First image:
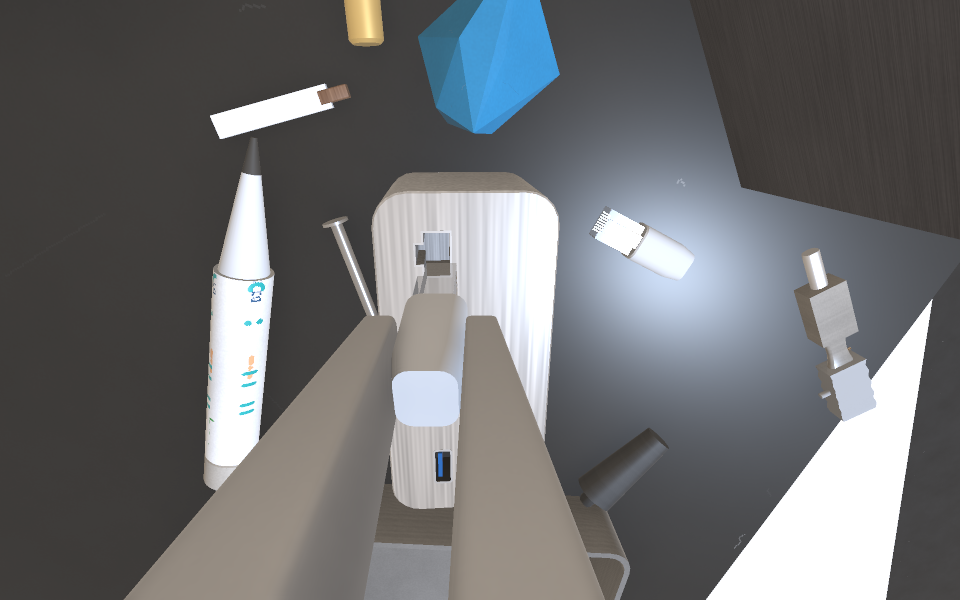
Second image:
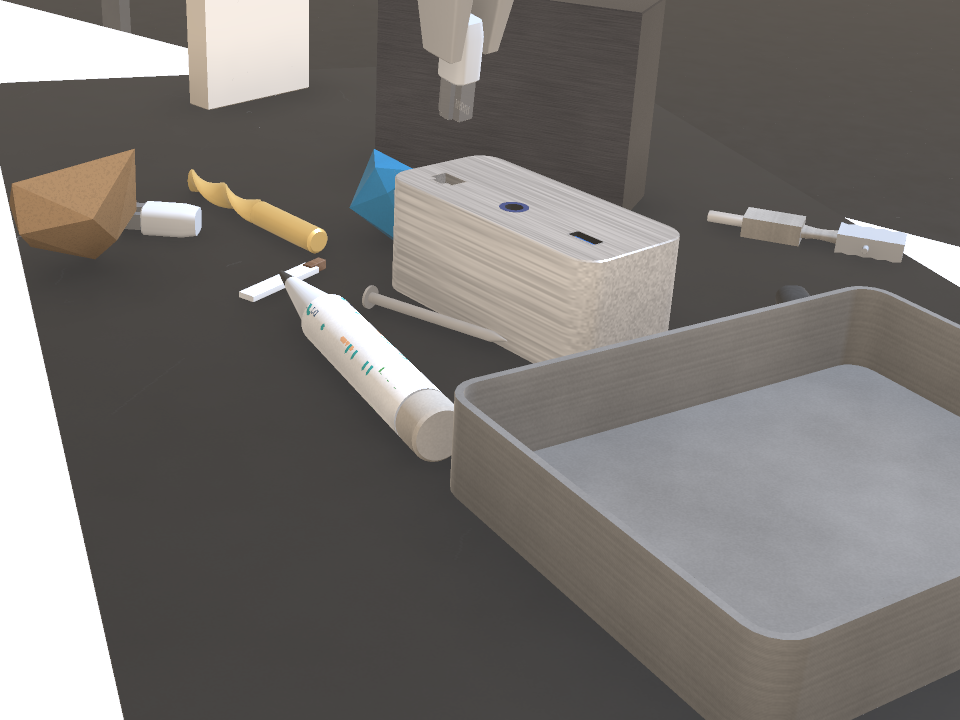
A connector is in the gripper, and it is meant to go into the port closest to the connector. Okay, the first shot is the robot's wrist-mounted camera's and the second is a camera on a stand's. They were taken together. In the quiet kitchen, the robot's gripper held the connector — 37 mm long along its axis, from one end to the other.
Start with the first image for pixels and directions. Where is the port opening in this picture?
(436, 254)
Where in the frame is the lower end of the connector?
(442, 285)
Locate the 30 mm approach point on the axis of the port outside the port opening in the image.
(435, 293)
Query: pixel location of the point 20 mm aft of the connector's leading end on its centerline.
(435, 336)
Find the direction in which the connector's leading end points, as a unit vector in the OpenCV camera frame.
[0.00, -0.50, 0.86]
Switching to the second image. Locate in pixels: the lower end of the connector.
(455, 114)
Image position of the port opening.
(448, 179)
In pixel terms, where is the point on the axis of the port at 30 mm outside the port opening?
(452, 101)
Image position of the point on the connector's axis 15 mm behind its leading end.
(458, 77)
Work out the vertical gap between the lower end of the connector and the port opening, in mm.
24.7
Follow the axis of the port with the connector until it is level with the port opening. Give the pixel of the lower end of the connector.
(452, 178)
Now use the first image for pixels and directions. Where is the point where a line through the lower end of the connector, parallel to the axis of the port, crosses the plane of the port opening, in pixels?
(442, 255)
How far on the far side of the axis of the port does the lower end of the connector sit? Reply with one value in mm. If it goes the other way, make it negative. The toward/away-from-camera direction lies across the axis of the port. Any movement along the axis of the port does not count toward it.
0.1
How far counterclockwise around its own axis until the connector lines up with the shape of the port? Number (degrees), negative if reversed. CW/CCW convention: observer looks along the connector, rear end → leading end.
-1
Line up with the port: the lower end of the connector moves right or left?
left
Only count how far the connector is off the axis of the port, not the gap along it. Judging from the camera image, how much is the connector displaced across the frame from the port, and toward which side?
1.5 mm toward the right
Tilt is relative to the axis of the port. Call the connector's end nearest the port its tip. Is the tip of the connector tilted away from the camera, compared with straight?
No
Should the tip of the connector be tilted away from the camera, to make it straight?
Yes
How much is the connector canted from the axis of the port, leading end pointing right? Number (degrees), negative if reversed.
4
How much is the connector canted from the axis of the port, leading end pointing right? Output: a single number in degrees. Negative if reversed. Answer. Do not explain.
4
